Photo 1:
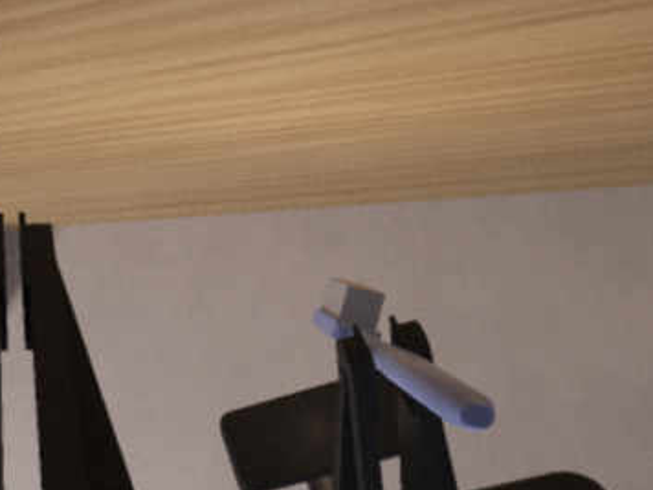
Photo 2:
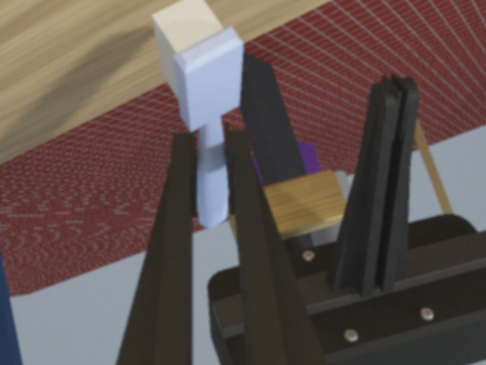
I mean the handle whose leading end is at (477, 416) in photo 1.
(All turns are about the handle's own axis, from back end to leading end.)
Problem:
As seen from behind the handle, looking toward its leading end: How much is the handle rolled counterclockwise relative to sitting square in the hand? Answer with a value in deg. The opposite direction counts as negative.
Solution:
+28.5

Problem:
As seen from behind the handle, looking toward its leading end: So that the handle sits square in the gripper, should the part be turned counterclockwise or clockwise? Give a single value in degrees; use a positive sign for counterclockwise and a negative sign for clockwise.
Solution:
-28.5

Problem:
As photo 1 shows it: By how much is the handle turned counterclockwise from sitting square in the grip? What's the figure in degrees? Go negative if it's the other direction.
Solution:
-28.5
